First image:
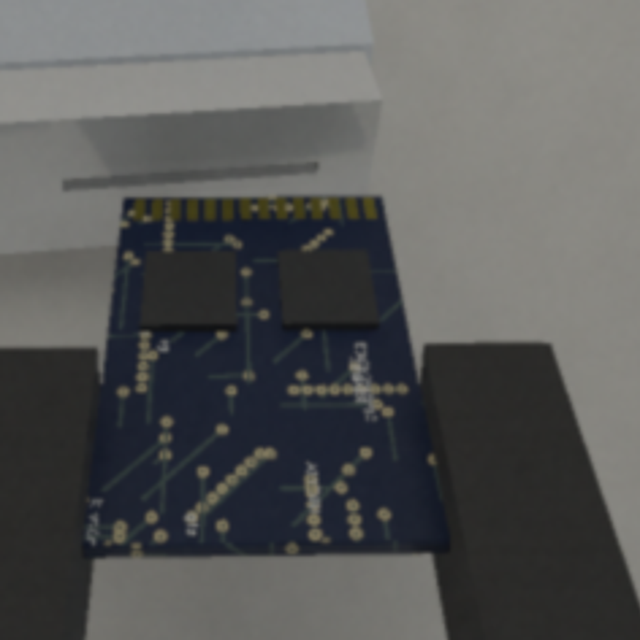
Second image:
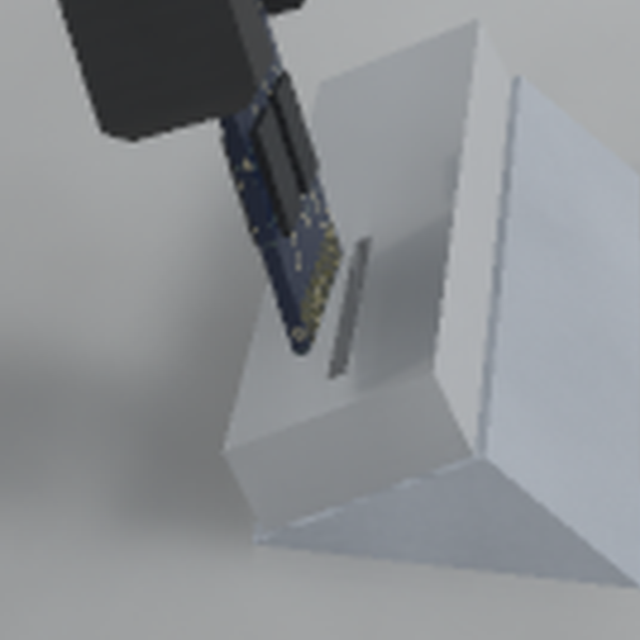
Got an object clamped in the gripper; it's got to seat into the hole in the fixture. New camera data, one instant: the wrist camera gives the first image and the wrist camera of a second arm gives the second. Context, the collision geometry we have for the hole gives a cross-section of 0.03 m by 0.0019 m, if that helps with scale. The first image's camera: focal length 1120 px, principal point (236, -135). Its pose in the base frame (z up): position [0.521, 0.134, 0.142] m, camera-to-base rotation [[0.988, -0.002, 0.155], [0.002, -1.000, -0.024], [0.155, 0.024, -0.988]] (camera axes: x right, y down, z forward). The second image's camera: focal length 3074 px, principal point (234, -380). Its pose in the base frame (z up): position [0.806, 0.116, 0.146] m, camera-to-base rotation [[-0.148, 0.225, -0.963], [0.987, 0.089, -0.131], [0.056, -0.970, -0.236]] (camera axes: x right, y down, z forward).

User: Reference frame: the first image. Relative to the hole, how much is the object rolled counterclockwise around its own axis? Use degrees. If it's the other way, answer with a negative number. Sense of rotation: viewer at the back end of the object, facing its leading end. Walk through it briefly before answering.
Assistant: Across its leading end, its midline runs from (123, 202) to (381, 199)
Matched to the hole, that would run from (123, 197) to (381, 204)
So it's rolled about 3° counterclockwise
Answer: 3
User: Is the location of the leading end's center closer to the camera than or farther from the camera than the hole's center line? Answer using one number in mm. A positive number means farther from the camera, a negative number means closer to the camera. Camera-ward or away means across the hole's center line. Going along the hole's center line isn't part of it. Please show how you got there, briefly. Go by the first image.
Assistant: The first image: leading end at (252, 200), hole at (192, 176)
The second image: leading end at (320, 304), hole at (350, 304)
Let g be the gap along the axis, d the offset away from the first image's camera, and s the offset to the right in the first image
s ≈ 6.4 mm
In the first image it looks 3.8 mm out along the axis: 0.72 g + 0.69 d - 0.02 s = 3.8
In the second image it looks -2.5 mm across the axis (right is positive): -0.99 d - 0.1 s = -2.5
Solving: g = 3.7 mm, d = 1.9 mm
Answer: 1.9
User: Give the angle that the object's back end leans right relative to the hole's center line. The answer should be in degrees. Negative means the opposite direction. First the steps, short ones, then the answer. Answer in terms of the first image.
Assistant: Leading end at (252, 200)
30 mm back along its center line: (261, 423)
If it were straight, that would be at (304, 447)
The difference has a component of 38.2 px left
At about 10.96 px/mm, that's 38.2 / 10.96 = 3.5 mm
Its back end leans asin(3.5 / 30) = 7° that way, so its leading end points right
Answer: -7
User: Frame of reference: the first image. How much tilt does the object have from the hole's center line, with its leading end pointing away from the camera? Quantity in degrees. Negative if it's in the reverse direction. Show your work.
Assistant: If it were straight, the object would be seen about 48° from end-on
It's seen about 40° from end-on
Its back end leans 48 - 40 = 8° closer to the camera, so its leading end points farther from the camera
Answer: 8
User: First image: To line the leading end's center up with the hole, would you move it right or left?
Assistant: Left
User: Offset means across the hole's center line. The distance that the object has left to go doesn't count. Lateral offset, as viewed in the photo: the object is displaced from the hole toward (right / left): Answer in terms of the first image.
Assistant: Right
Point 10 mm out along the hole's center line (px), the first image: (202, 244)
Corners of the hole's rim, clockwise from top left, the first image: (62, 179), (319, 161), (317, 173), (62, 191)
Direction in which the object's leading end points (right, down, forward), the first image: [-0.01, -0.40, 0.92]
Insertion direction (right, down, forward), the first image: [-0.15, -0.50, 0.85]
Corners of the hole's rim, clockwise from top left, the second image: (355, 241), (372, 235), (345, 373), (326, 380)
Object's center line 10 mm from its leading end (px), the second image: (288, 204)
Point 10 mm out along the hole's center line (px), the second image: (306, 215)
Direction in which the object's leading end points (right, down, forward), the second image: [0.30, 0.95, 0.04]
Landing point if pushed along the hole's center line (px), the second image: (337, 338)
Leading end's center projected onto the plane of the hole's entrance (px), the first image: (247, 177)
